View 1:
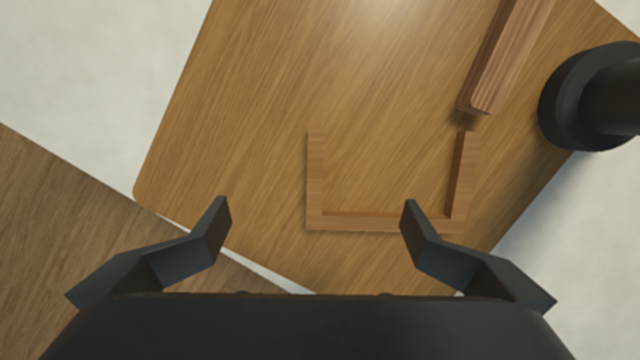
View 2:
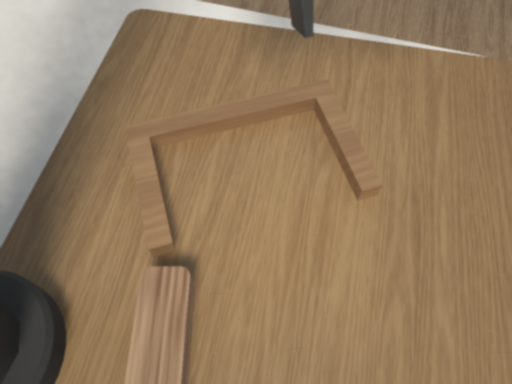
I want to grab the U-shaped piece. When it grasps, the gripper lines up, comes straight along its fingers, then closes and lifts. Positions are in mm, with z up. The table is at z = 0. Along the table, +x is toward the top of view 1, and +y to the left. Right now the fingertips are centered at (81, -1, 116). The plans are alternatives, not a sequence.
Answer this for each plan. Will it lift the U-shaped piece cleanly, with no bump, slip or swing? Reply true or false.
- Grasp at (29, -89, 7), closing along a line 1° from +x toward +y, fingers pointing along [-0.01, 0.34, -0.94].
true
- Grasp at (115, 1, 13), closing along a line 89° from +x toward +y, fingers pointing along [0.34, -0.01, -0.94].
true
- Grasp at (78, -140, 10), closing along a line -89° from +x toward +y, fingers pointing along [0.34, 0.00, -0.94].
true
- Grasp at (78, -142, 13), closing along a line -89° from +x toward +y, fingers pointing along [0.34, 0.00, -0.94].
true
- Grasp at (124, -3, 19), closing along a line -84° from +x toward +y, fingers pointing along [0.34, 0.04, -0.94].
false
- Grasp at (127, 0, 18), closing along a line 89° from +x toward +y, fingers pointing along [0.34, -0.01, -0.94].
false
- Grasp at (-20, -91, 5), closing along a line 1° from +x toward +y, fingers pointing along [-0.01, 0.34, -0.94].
false
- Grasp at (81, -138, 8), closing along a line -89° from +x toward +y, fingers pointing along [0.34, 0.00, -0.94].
true
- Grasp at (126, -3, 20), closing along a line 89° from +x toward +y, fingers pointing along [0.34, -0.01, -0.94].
false
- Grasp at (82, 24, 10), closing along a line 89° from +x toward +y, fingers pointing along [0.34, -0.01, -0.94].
true
